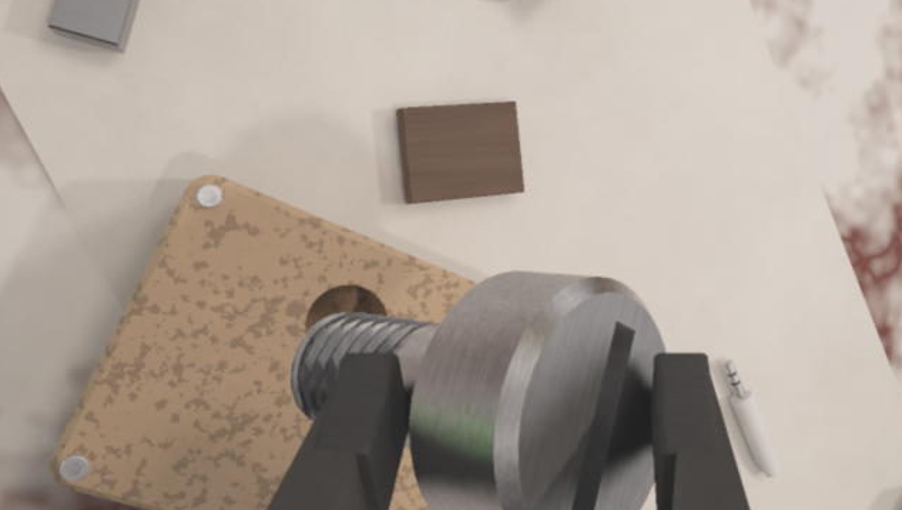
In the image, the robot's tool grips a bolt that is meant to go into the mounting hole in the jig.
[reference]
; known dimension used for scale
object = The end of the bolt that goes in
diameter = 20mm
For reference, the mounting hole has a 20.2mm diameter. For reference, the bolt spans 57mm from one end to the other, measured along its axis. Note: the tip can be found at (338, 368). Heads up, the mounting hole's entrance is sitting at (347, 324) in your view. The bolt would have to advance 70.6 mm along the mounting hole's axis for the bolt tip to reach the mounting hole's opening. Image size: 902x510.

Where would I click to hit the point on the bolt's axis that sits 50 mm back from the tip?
(562, 412)
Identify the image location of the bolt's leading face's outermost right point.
(380, 360)
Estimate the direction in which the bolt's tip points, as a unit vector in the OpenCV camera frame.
[-0.81, 0.00, 0.59]
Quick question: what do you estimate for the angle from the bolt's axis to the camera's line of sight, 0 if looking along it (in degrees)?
38°
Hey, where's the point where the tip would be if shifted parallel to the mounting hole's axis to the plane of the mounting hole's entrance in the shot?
(306, 317)
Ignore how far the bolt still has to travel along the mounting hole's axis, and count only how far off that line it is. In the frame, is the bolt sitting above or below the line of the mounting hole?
Above
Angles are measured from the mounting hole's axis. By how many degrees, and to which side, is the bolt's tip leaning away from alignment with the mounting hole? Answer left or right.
30 degrees, left
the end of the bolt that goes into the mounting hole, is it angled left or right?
left
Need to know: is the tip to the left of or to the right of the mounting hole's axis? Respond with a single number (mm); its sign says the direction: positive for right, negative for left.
-10
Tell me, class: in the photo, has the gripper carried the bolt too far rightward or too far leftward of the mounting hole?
It has carried it too far leftward.
